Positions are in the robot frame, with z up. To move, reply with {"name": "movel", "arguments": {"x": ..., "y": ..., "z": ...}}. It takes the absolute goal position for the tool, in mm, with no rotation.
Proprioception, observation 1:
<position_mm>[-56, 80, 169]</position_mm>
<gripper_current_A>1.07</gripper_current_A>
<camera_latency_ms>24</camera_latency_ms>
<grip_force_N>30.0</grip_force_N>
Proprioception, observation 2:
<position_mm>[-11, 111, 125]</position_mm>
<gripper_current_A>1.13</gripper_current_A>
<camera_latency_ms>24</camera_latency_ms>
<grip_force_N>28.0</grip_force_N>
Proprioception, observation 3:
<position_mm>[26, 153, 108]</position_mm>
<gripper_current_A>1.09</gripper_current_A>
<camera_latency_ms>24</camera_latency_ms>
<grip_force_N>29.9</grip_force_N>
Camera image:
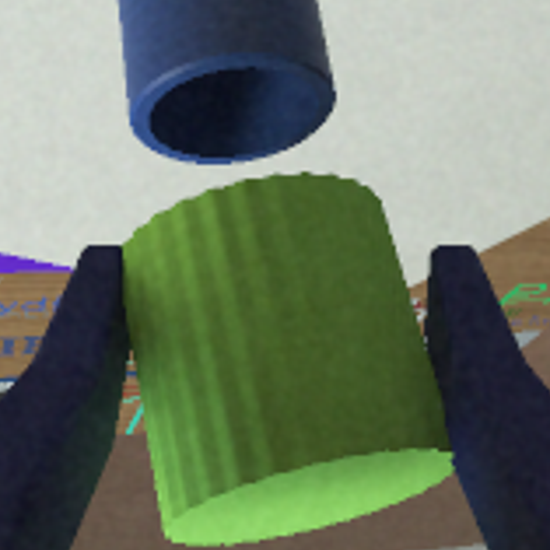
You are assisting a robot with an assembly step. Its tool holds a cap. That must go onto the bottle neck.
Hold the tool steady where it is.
{"name": "movel", "arguments": {"x": 26, "y": 153, "z": 108}}

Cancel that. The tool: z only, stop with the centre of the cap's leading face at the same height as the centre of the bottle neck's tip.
{"name": "movel", "arguments": {"x": 26, "y": 153, "z": 94}}

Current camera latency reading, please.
24 ms
